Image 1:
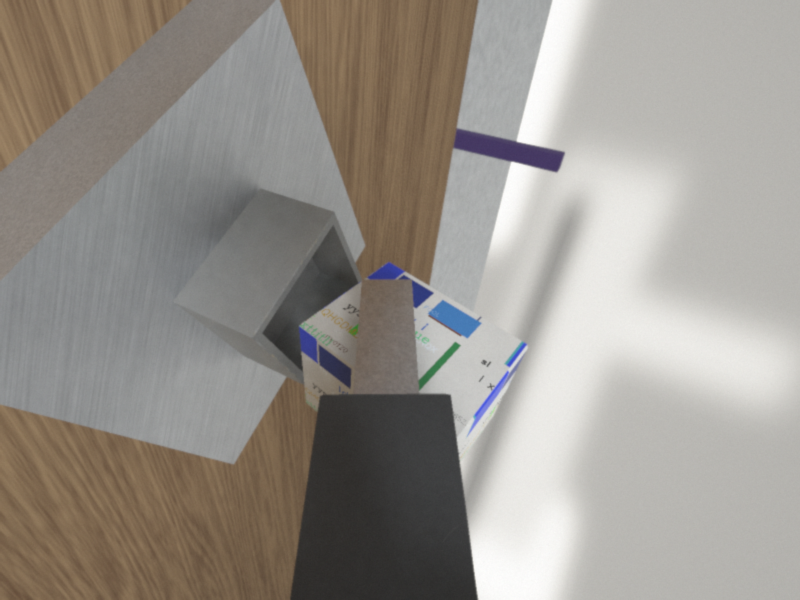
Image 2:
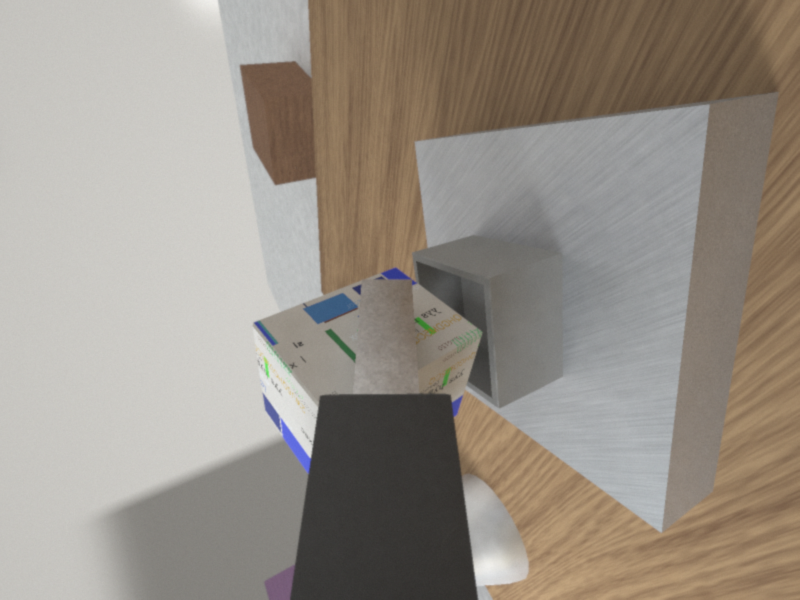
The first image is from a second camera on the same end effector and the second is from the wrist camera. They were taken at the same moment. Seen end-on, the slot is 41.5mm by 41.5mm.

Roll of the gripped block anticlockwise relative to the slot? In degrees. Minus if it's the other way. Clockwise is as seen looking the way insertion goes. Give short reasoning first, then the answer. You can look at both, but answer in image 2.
Across its leading end, its midline runs from [392, 311] to [468, 375]
Matched to the slot, that would run from [393, 327] to [469, 357]
So it's rolled about 22° clockwise
=> -22

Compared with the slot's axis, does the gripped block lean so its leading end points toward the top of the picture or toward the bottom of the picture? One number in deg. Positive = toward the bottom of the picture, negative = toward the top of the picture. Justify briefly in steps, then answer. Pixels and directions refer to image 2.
Leading end at [428, 340]
50 mm back along its center line: [298, 412]
If it were straight, that would be at [285, 396]
The difference has a component of 18.5 px toward the bottom of the picture
At about 3.52 px/mm, that's 18.5 / 3.52 = 5.3 mm
Its back end leans asin(5.3 / 50) = 6° that way, so its leading end points toward the top of the picture
=> -6

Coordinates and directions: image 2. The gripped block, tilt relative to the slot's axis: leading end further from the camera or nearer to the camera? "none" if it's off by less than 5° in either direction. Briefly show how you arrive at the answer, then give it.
If it were straight, the gripped block would be seen about 65° from end-on
It's seen about 55° from end-on
Its back end leans 65 - 55 = 10° nearer to the camera, so its leading end points further from the camera
=> Further

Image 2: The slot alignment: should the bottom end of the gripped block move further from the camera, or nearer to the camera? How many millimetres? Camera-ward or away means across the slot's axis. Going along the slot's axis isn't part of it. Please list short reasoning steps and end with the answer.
Image 2: leading end at [428, 340], slot at [451, 325]
Image 1: leading end at [345, 332], slot at [320, 306]
Let g be the gap along the axis, d the offset away from image 2's camera, and s the offset downward in image 2
s ≈ 2.2 mm
In image 2 it looks 9.5 mm out along the axis: 0.88 g + 0.48 d = 9.5
In image 1 it looks 4.8 mm across the axis (down is positive): -0.98 d + 0.2 s = 4.8
Solving: g = 13.2 mm, d = -4.4 mm
=> Further, 4.4 mm

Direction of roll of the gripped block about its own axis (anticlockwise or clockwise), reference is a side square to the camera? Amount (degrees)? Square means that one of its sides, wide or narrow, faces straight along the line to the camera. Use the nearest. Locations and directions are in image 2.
Anticlockwise, 34°
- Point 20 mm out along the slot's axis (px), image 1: [369, 326]
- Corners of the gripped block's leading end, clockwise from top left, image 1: [299, 325], [386, 263], [378, 337], [306, 399]
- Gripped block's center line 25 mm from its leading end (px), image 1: [404, 374]
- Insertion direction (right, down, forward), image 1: [-0.89, -0.33, 0.31]
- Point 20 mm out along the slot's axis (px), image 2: [404, 343]
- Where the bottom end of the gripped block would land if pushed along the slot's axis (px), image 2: [459, 328]
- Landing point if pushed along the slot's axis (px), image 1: [312, 318]

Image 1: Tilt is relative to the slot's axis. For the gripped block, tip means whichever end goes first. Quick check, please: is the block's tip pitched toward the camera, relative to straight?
No

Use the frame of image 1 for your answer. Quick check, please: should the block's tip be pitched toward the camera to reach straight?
Yes
